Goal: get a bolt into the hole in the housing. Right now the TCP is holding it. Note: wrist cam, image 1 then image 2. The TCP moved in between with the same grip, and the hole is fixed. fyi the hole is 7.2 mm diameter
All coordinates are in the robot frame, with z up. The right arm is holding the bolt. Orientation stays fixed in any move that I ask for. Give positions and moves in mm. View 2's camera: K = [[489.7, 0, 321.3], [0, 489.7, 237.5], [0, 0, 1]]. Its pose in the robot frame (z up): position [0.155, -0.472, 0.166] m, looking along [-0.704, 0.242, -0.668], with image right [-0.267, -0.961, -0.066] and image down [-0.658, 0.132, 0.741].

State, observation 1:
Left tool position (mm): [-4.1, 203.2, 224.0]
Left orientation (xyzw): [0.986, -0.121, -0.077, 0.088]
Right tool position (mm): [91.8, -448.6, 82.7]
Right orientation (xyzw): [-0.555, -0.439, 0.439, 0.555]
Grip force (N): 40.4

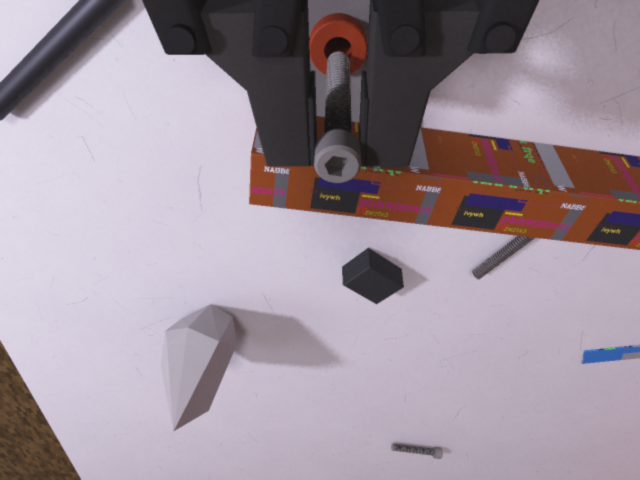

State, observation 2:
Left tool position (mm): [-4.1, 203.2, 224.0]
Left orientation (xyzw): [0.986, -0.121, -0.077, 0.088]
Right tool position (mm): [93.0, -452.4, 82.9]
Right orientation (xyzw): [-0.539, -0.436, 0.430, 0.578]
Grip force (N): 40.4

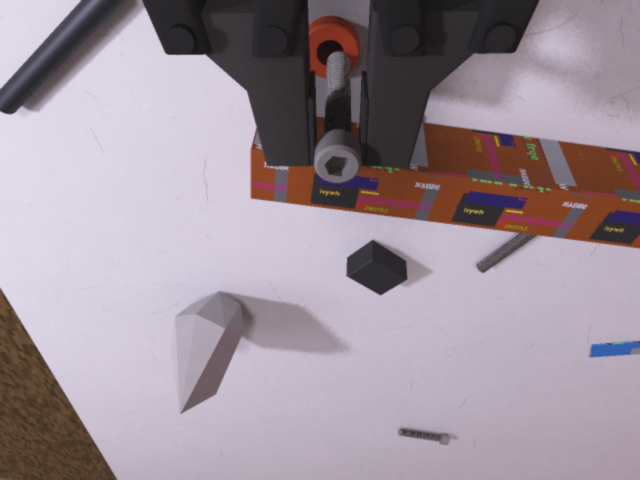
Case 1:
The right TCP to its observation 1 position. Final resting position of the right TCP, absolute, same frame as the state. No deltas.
[91.8, -448.6, 82.7]
